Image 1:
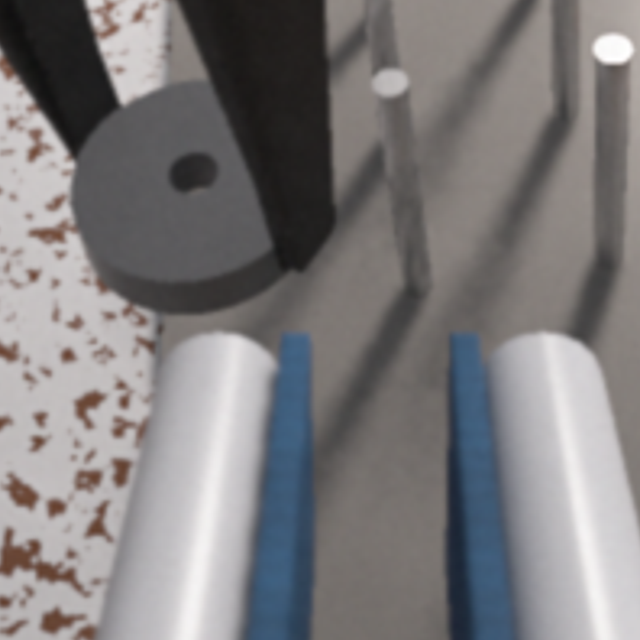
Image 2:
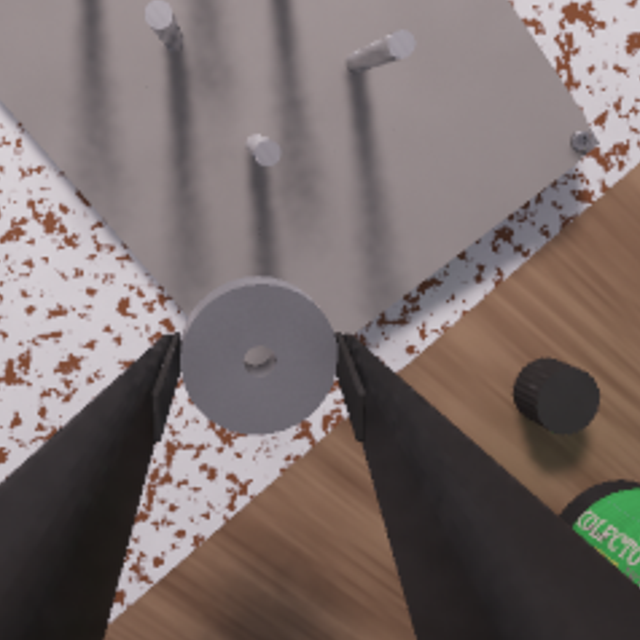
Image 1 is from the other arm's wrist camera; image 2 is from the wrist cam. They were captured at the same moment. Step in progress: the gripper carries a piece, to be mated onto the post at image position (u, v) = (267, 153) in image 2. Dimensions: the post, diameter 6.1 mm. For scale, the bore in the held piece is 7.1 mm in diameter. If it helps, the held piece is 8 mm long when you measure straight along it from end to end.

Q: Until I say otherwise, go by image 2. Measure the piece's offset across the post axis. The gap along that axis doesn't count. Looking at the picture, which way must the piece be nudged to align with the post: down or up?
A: Up

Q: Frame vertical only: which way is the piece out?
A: Toward the bottom

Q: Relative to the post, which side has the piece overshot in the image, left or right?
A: Left

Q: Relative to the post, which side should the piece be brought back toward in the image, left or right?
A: Right

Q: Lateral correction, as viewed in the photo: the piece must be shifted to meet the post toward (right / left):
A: Right

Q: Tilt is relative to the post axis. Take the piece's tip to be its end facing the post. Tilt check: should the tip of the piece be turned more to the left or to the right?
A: right

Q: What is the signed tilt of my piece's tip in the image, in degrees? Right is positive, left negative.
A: -3°
